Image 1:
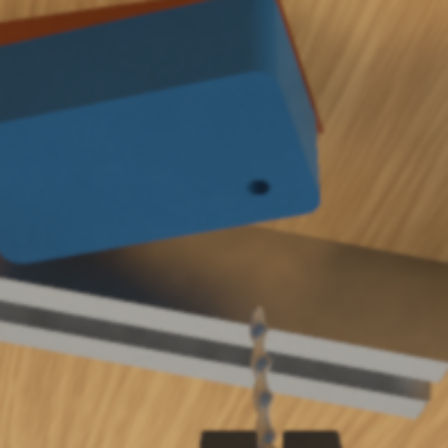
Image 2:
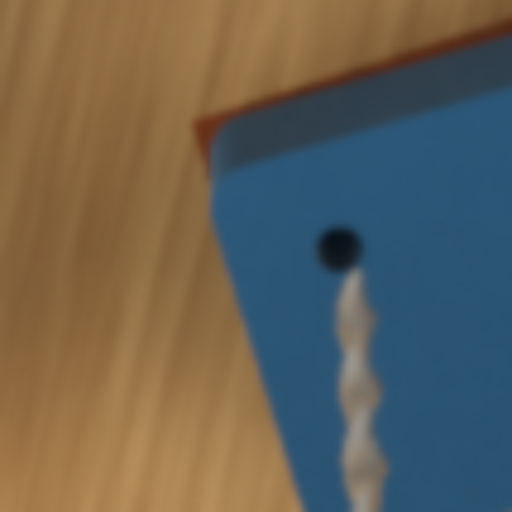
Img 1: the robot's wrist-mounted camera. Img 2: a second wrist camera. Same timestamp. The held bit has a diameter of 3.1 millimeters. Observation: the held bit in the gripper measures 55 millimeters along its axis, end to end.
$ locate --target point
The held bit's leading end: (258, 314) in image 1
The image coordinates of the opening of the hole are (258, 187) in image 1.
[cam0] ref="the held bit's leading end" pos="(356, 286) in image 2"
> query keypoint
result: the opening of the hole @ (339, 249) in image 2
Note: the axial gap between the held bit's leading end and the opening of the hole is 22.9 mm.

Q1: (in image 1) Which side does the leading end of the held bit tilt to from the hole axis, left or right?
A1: left

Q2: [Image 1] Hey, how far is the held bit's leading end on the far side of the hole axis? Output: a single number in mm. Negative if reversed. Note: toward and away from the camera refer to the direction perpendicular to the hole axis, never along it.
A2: +3.8

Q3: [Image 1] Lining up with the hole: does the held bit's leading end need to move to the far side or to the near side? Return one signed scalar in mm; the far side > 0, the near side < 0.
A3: -3.8

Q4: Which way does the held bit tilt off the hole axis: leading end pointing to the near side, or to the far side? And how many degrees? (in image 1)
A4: 19 deg to the far side

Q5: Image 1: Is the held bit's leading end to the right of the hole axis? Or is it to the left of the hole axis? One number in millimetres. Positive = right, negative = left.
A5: -0.3
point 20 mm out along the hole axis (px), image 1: (259, 285)
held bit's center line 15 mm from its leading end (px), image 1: (262, 376)
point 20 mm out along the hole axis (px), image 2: (352, 324)
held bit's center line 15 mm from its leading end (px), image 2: (363, 418)
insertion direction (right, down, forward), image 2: [-0.02, -0.14, 0.99]
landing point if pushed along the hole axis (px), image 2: (341, 204)
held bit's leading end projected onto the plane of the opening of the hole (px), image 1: (257, 202)

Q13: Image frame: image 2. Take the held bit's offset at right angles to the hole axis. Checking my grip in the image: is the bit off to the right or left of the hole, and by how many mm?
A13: Right, 0.8 mm

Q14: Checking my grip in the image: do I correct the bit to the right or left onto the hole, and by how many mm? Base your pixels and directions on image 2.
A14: Left, 0.8 mm
